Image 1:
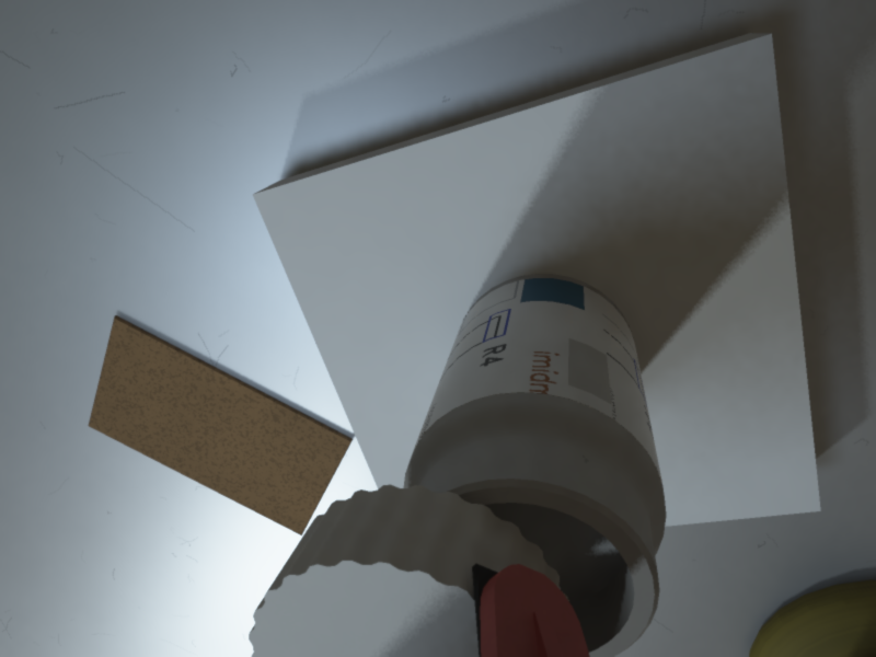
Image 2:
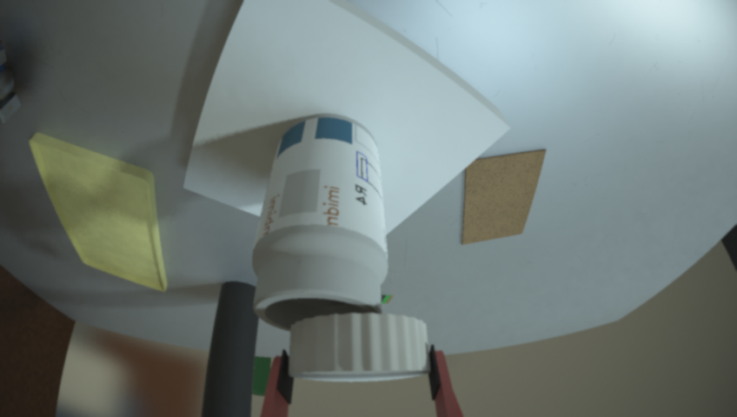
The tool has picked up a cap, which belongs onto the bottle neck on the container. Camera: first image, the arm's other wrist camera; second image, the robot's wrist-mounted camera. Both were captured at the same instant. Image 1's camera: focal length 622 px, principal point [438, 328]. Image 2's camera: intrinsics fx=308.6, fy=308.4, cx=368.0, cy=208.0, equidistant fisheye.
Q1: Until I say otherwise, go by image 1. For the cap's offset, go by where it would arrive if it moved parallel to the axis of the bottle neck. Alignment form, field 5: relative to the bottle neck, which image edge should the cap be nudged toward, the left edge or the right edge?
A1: Right edge

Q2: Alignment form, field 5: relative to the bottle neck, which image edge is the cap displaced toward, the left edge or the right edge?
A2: Left edge

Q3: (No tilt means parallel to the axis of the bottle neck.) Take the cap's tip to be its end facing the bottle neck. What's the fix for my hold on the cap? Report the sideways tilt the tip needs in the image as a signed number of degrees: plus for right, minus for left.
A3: -4°

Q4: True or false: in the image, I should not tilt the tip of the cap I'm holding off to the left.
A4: False

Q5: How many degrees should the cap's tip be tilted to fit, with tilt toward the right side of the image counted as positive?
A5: -4°

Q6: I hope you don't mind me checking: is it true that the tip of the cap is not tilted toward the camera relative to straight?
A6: Yes

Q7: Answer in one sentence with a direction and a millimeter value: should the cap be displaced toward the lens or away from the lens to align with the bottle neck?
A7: It should be displaced 8 mm toward the lens.

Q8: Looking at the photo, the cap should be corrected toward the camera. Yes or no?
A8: Yes

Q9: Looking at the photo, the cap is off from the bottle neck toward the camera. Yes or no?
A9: No
